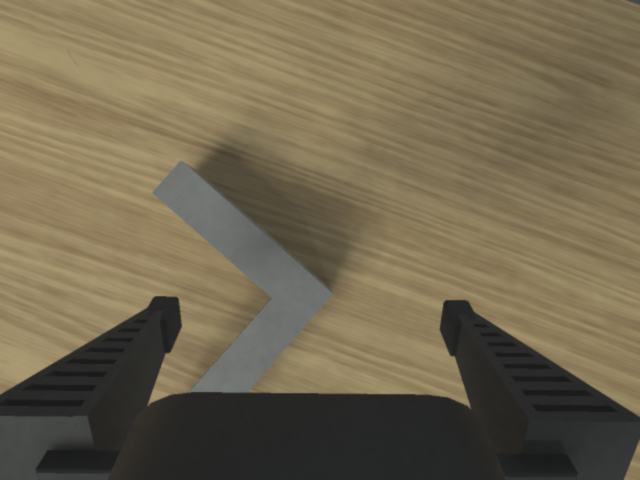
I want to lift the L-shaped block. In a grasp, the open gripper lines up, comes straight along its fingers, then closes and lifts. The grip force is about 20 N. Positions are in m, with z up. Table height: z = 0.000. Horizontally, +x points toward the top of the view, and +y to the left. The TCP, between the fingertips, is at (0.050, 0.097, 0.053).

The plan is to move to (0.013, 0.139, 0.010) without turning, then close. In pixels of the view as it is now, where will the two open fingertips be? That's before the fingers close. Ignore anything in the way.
(111, 383) and (320, 385)

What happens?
It's held firmly, and lifts cleanly.

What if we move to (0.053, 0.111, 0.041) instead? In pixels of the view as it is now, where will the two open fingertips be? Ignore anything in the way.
(151, 300) and (396, 303)
